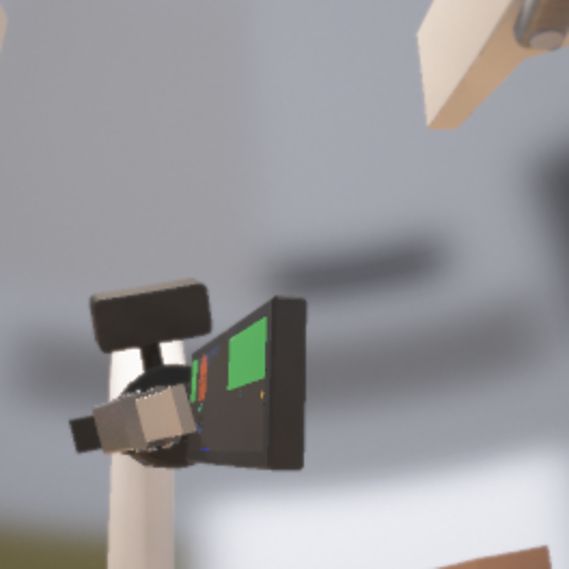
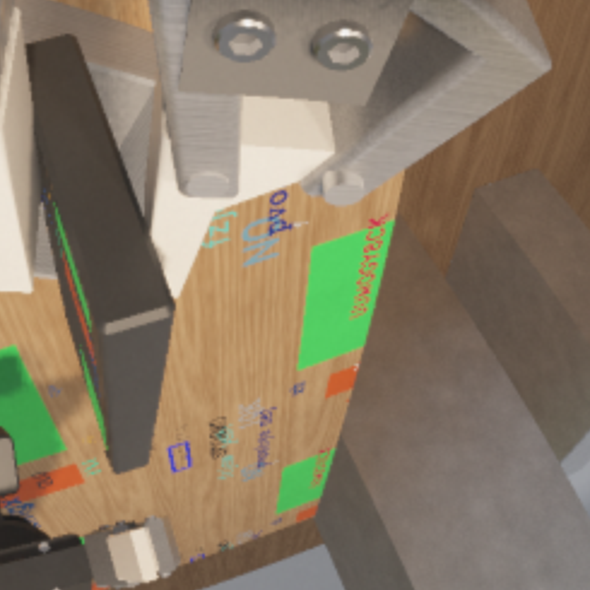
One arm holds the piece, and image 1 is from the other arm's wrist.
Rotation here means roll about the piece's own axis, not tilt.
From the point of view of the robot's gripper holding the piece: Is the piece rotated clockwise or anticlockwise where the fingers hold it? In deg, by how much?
19° anticlockwise
